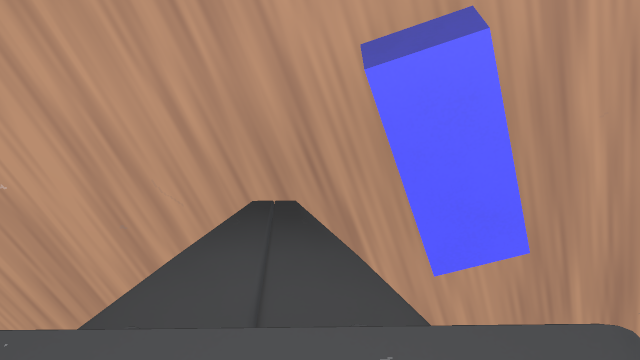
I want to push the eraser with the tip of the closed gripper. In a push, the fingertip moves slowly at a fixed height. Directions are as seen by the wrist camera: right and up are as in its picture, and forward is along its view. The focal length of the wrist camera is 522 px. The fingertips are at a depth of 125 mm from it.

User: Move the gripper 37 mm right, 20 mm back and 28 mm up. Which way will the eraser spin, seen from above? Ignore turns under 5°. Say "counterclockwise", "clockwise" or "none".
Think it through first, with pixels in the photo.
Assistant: The push goes from (274, 205) to (447, 72).
In the photo, it goes mostly right.
The center of mass is at (451, 156).
The push's line passes above the center of mass.
Pushing right, above the center of mass, turns it clockwise.
Answer: clockwise

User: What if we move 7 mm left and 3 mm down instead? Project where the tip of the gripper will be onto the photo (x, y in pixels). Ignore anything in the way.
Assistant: (245, 217)
